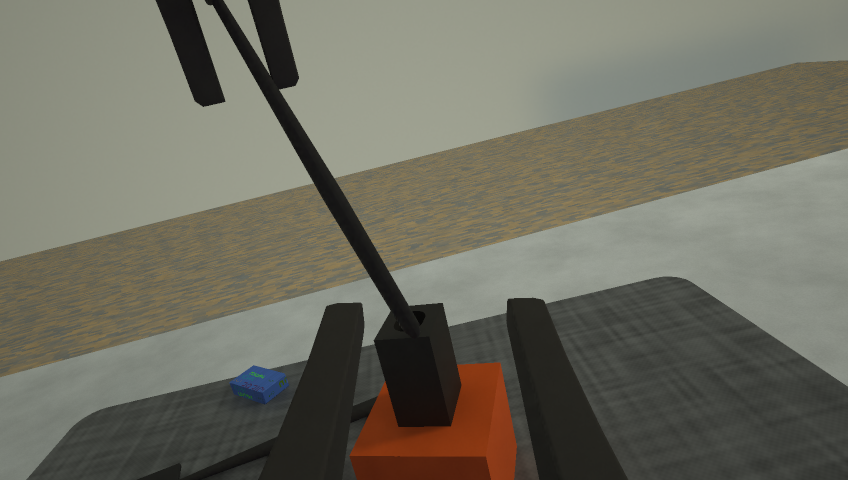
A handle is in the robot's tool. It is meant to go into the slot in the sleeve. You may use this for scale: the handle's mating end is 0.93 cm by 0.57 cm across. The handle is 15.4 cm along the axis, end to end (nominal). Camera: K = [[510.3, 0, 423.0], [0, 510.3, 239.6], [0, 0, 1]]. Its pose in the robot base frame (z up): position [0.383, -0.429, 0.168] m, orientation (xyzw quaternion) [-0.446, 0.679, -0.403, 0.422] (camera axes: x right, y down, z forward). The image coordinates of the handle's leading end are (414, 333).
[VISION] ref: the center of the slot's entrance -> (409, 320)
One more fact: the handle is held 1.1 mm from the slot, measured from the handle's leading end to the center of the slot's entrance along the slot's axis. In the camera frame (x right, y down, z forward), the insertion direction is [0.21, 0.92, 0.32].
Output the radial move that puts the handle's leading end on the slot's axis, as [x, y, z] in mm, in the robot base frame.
[12.0, -0.8, 0.0]
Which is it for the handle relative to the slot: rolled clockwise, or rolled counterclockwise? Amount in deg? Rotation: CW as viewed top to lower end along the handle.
Counterclockwise, 36°
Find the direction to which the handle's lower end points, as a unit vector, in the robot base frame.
[0.14, -0.25, -0.96]
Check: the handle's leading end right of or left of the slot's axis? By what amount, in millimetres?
Right, 0.6 mm
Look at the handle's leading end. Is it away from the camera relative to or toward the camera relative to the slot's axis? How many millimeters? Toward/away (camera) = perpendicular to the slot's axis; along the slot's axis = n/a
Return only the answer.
Toward, 12.0 mm
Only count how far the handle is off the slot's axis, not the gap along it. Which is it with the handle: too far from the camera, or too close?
Too close to the camera, 12.0 mm.
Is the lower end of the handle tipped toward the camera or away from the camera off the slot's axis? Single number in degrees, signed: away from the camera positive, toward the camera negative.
10
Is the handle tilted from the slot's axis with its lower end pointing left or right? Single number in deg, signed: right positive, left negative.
13
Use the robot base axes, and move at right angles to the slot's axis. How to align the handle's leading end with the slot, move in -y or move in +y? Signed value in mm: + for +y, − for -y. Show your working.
Move right ≈ -0.6 mm, along [-0.11, -0.99, 0.00]
Move away from the camera ≈ 12.0 mm, along [0.99, -0.11, 0.00]
y: -0.6 × -0.99 + 12.0 × -0.11 = -0.7 mm
Final answer: -0.7
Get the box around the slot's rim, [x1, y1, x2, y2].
[393, 310, 425, 331]
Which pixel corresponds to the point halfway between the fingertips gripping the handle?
(250, 96)
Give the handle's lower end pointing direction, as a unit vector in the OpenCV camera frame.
[0.40, 0.78, 0.48]
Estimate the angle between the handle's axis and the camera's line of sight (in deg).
53°
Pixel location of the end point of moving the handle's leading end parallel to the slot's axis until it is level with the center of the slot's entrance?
(415, 335)
